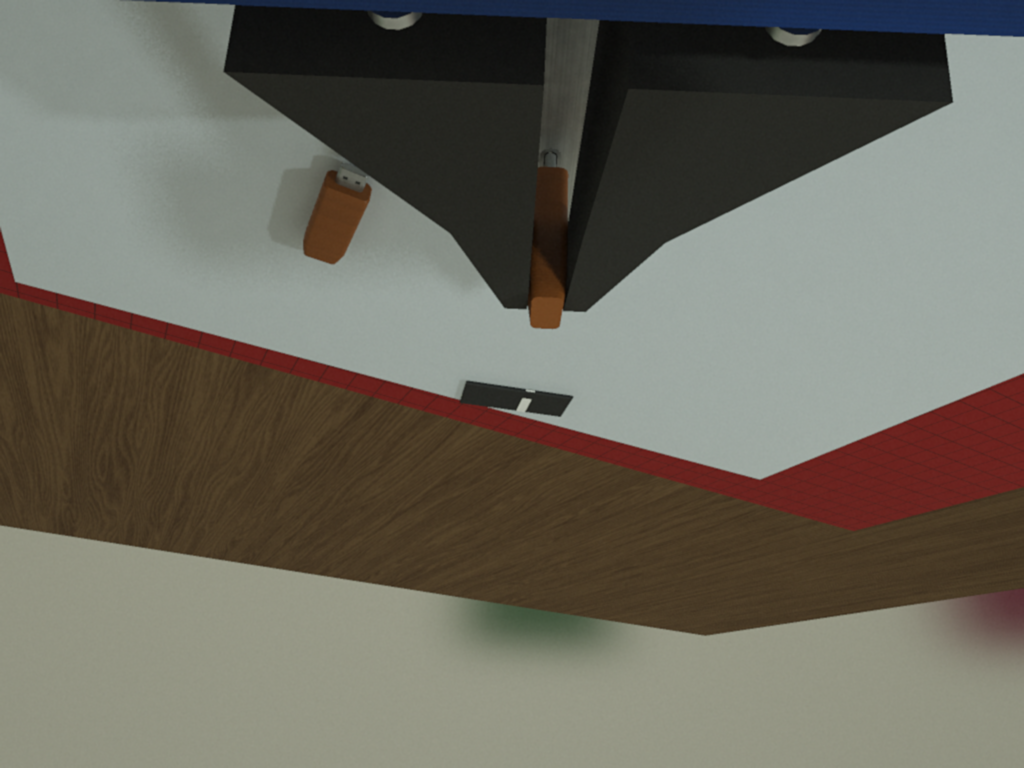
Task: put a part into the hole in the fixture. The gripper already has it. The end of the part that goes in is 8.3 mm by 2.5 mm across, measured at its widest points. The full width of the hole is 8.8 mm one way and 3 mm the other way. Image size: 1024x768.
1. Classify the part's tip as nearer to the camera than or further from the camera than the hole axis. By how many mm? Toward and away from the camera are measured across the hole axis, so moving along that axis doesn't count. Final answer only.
nearer, 0.1 mm
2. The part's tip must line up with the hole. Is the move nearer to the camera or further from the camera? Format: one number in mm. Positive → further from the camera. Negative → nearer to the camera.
0.1
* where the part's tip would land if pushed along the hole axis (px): (549, 165)
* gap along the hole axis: 0.2 mm
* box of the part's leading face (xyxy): [543, 152, 556, 179]
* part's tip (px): (549, 166)
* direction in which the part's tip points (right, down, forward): [0.05, -0.87, 0.48]
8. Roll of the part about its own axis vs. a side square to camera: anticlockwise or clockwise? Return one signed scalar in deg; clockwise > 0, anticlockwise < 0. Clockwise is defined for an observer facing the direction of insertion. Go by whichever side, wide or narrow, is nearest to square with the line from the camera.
3
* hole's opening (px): (549, 166)
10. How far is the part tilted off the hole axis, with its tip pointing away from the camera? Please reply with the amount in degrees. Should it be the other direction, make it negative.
0
